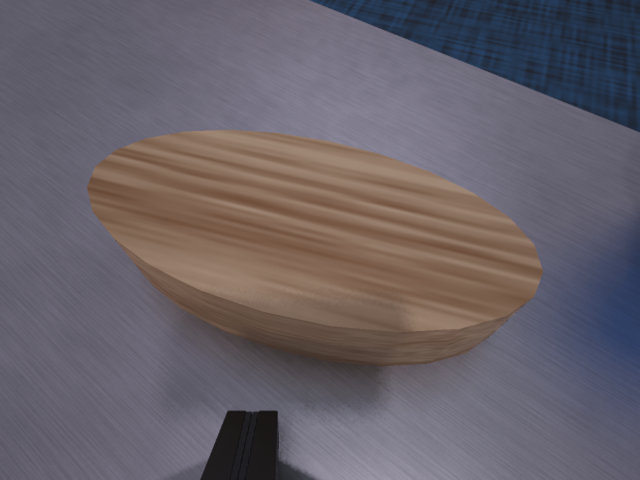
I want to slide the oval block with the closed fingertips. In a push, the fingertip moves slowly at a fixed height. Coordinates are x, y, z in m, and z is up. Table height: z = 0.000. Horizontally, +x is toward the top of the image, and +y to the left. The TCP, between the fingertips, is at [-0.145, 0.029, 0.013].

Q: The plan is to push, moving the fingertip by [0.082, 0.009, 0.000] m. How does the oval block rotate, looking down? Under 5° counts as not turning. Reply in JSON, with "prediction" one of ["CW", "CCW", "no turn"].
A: {"prediction": "CW"}

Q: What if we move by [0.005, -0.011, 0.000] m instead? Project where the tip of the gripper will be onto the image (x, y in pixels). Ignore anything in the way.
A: [288, 406]

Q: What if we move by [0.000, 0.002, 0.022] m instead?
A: [233, 413]
